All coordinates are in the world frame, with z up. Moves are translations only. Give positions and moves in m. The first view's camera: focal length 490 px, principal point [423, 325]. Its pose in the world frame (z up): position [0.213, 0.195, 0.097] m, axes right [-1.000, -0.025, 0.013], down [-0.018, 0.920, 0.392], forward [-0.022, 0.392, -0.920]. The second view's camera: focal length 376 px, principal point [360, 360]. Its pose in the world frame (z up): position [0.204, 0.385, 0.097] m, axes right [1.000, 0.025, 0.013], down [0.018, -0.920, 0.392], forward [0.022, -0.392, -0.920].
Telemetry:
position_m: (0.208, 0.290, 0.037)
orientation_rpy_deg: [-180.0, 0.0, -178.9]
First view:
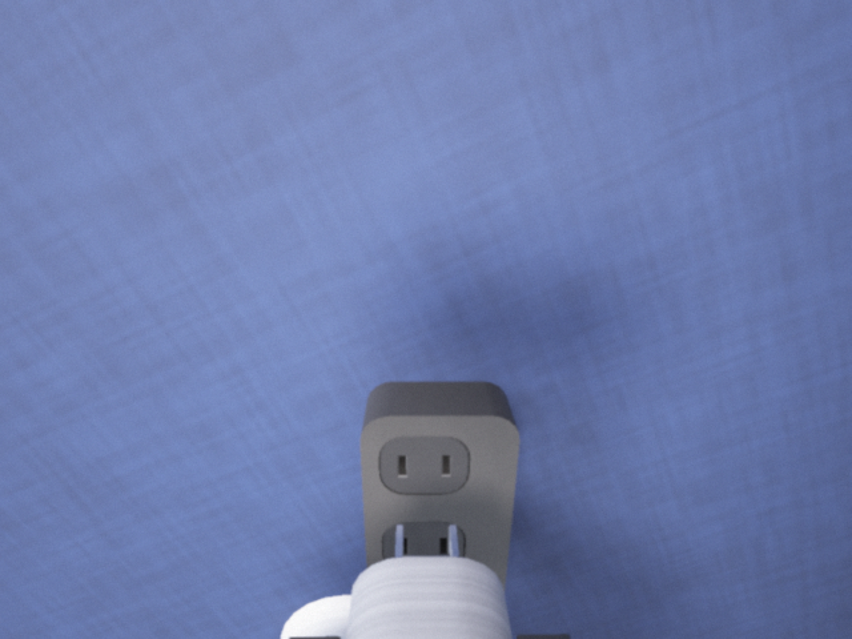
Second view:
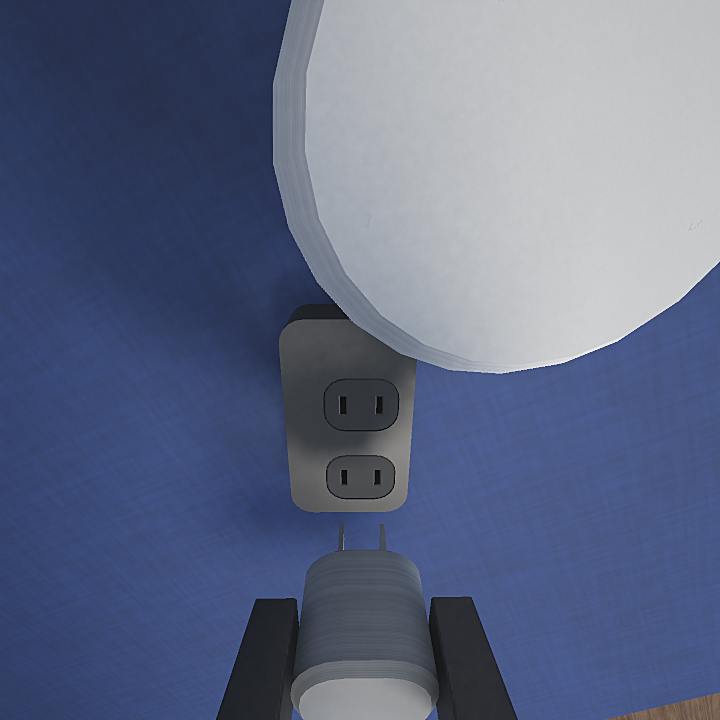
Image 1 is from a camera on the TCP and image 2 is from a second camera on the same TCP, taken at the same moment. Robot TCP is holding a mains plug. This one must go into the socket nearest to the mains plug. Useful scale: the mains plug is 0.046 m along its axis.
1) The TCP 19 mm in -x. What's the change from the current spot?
(-0.019, 0.000, 0.000)
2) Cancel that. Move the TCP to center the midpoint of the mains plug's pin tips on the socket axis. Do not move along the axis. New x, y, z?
(0.208, 0.290, 0.037)
